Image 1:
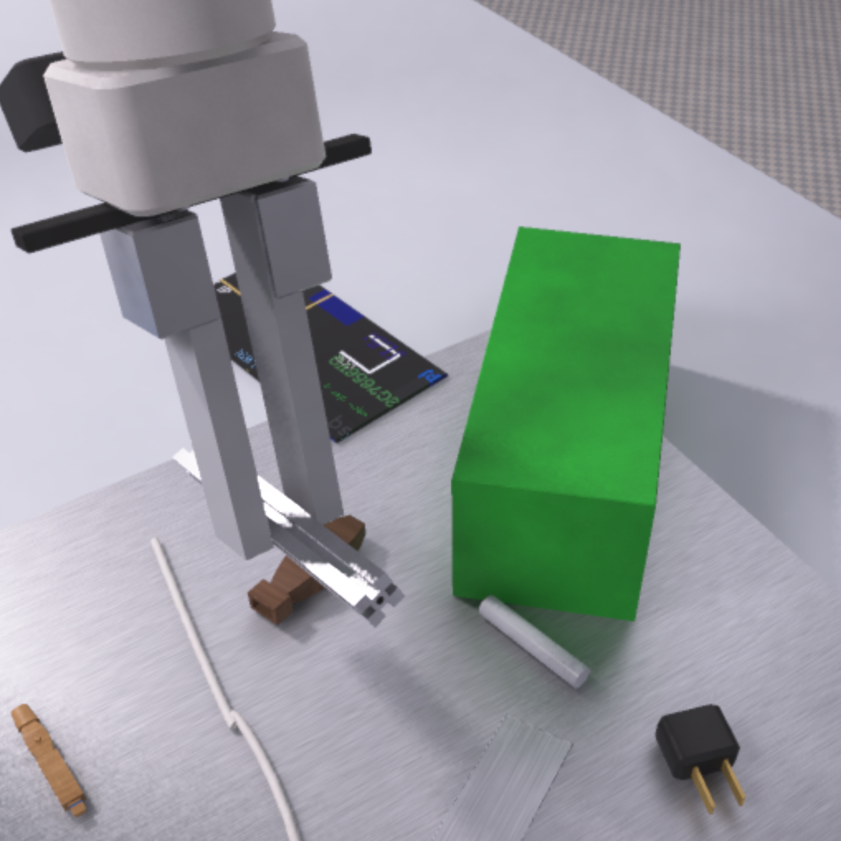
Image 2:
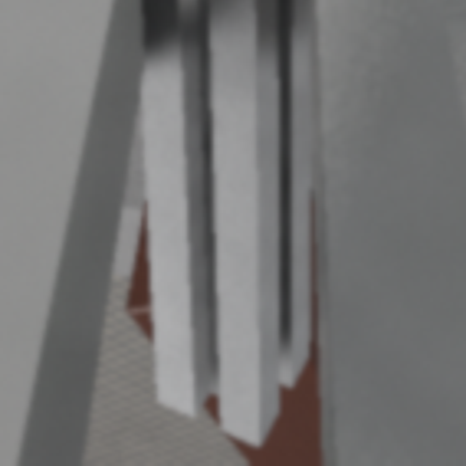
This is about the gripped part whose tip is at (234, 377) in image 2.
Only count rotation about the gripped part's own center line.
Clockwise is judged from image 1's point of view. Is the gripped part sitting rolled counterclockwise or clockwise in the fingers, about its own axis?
Counterclockwise
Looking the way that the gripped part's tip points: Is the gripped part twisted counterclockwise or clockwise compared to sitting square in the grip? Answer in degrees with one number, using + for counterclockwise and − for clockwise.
-26
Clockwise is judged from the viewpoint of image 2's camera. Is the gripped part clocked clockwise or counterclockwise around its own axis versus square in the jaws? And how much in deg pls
Clockwise, 26°
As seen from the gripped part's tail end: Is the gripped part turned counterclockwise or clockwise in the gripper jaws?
Clockwise
